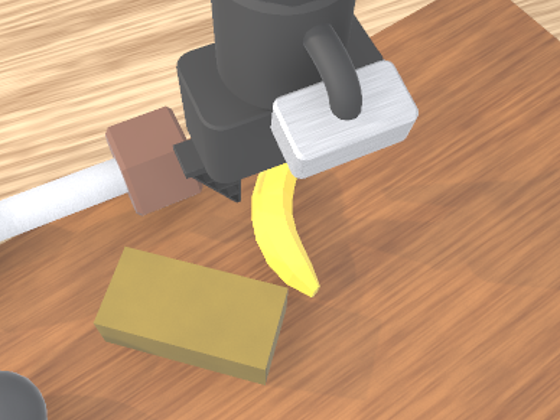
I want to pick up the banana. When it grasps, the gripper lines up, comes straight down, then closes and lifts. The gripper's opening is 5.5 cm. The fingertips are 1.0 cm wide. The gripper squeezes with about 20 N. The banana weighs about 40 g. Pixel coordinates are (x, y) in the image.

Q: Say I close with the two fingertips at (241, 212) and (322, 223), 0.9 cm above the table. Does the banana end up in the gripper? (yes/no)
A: yes
